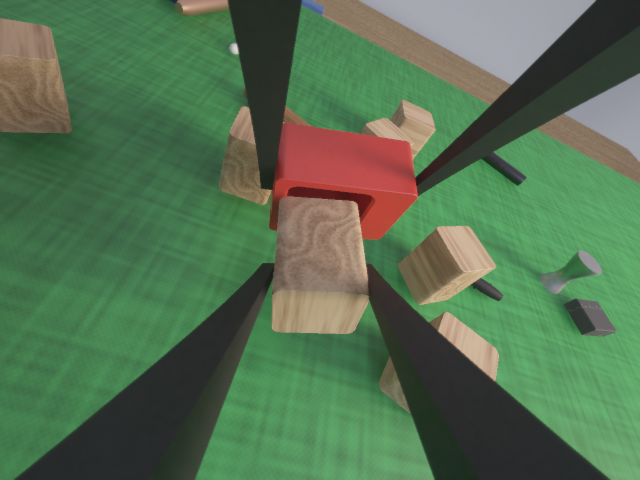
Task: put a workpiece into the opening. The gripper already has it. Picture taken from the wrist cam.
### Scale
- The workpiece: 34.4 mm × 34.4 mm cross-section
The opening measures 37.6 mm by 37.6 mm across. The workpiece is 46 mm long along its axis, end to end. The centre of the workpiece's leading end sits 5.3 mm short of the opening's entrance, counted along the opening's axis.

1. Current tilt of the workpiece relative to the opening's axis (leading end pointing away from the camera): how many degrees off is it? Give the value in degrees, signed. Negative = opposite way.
15
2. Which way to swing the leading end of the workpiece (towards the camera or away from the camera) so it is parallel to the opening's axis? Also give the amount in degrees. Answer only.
15° towards
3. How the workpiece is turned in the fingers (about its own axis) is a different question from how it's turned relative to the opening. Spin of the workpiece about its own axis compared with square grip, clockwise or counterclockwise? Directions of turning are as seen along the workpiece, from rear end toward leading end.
clockwise
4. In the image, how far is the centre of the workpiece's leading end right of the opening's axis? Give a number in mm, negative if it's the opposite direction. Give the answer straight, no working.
-4.0
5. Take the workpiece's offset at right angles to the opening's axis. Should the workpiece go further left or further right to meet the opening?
right
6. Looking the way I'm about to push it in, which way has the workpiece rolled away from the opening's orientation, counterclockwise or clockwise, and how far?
Counterclockwise, 5°.
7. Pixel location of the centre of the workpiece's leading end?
(315, 224)
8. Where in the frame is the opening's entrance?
(324, 213)
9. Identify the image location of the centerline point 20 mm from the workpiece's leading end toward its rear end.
(316, 259)
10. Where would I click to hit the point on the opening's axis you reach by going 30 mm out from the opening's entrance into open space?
(324, 273)
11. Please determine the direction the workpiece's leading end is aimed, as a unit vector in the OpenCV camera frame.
[-0.02, -0.77, 0.63]
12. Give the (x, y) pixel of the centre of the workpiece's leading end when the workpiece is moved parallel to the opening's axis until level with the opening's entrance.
(315, 214)
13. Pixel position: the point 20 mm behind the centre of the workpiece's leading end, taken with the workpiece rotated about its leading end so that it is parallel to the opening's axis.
(315, 265)
